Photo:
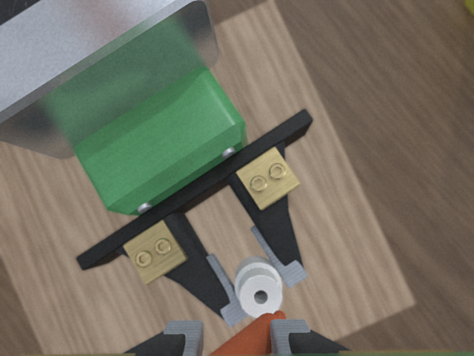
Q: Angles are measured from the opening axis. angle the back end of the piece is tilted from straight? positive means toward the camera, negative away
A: +9°
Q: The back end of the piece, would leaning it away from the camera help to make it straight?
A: Yes
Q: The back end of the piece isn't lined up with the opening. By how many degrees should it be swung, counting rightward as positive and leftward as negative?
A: +25°
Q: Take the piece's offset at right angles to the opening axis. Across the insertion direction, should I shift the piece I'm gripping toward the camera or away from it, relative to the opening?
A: I should shift it toward the camera.
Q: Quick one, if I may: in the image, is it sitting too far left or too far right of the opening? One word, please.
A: right
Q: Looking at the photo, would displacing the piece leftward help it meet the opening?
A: Yes
